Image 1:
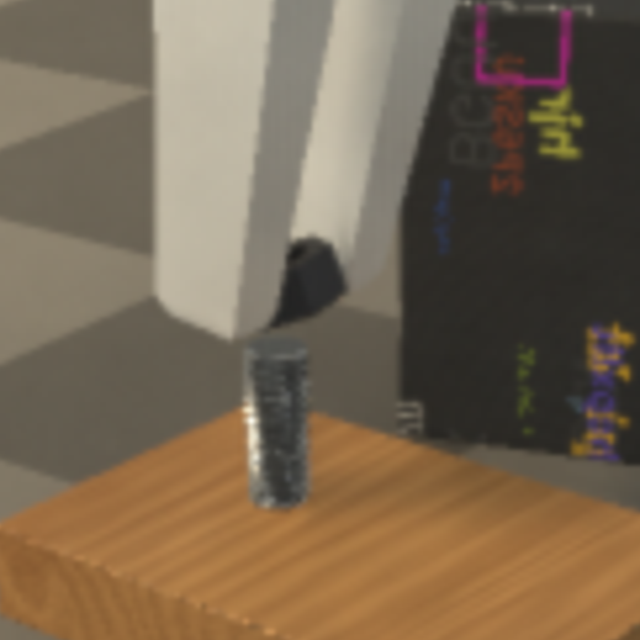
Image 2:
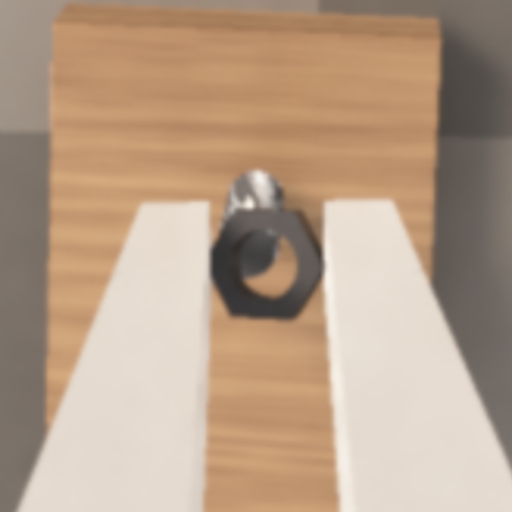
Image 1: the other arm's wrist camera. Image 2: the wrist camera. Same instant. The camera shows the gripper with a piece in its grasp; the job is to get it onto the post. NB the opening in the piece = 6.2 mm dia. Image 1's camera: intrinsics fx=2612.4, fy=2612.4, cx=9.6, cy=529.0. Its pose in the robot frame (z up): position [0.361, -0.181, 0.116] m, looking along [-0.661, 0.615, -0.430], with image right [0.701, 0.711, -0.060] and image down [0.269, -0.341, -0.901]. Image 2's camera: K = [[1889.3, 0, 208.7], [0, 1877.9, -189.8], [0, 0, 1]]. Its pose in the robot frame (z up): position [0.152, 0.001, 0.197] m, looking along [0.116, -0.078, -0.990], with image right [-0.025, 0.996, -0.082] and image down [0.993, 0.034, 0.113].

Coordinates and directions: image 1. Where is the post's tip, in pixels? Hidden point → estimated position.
[276, 345]
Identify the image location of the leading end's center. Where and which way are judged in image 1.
[292, 309]
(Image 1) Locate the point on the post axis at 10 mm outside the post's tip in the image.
[274, 243]
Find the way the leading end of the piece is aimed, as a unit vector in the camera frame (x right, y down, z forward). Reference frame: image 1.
[0.35, 0.89, 0.31]
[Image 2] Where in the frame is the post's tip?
[247, 250]
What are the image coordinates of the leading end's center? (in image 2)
[272, 261]
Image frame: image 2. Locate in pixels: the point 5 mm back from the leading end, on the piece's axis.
[262, 264]
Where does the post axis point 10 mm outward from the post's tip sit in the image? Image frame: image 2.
[240, 288]
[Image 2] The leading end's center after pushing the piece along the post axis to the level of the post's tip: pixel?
[273, 250]
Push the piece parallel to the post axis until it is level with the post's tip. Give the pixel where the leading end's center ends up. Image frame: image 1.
[293, 337]
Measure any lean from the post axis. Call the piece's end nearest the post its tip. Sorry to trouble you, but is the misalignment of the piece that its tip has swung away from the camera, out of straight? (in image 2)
Yes
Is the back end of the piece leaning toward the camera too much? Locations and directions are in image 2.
Yes
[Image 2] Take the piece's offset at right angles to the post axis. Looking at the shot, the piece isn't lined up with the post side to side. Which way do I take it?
Left
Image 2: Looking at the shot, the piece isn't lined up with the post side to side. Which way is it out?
Right
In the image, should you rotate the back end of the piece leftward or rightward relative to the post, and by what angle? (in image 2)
Rightward, 9°
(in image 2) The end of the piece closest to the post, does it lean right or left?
It leans right.
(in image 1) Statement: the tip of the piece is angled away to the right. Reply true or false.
true
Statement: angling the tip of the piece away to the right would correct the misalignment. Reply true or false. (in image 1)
false
